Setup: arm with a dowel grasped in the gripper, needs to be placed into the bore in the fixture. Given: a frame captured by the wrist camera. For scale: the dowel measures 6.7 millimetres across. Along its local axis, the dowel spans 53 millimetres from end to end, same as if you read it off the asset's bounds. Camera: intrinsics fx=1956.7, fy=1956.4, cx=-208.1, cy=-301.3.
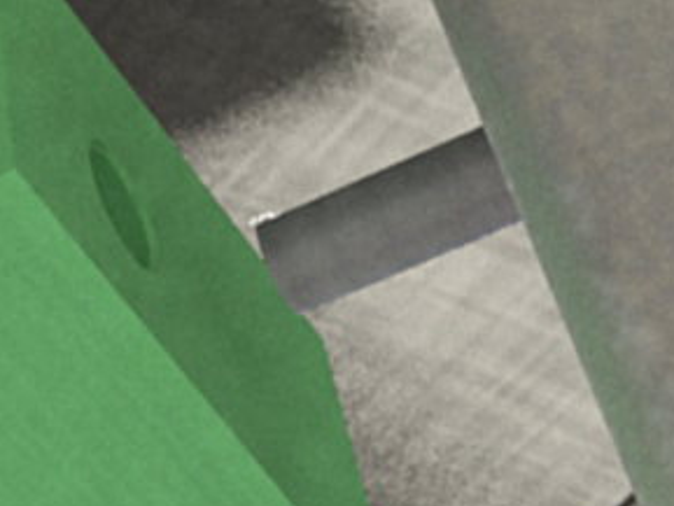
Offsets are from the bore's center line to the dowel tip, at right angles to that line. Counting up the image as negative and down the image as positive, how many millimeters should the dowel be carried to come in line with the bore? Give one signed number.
-8.0 mm

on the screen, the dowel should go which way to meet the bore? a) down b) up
b

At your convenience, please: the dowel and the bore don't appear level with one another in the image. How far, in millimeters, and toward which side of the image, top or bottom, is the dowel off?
Toward the bottom, 8.0 mm

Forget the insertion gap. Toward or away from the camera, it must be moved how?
Toward the camera

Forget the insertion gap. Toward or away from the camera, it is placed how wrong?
Too far away from the camera

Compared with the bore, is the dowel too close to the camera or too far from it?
Too far
